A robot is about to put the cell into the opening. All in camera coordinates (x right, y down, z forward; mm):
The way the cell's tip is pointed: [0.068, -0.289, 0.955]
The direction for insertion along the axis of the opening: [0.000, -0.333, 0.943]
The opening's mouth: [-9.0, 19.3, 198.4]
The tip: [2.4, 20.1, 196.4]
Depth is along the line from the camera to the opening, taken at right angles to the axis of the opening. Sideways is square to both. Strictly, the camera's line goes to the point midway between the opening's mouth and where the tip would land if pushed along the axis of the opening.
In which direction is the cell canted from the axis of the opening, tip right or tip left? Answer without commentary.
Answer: Right
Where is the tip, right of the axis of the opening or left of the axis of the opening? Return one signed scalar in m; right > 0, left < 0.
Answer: 0.011
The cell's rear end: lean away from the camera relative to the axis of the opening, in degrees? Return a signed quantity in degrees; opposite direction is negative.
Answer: -2
